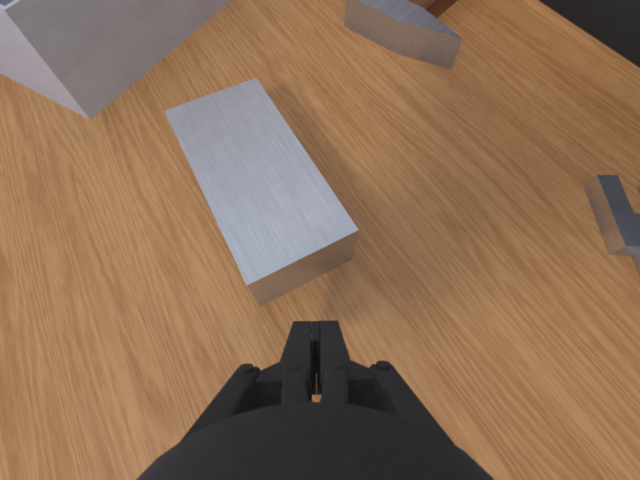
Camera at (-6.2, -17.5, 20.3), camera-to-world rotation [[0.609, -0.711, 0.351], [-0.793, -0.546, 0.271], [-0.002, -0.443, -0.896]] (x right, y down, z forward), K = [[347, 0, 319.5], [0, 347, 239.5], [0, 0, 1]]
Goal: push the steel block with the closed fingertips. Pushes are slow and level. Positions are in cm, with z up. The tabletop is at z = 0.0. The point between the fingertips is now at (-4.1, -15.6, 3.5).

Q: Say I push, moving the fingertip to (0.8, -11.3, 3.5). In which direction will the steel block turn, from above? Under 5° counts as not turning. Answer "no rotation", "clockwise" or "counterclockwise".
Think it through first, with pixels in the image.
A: The push goes from (316, 344) to (309, 223).
In the image, it goes mostly up.
The center of mass is at (257, 184). Projected to the push's height, it's at (253, 170).
The push's line passes right of the center of mass.
Pushing up, right of the center of mass, turns it counterclockwise.
Answer: counterclockwise

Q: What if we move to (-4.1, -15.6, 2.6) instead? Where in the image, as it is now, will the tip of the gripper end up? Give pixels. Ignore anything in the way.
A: (316, 347)

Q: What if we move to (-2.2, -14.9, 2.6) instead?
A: (327, 308)

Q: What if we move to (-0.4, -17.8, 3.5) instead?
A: (396, 310)

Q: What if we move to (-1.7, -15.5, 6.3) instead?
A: (346, 285)

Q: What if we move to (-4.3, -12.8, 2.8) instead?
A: (271, 315)

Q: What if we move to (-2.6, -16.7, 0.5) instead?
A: (348, 343)
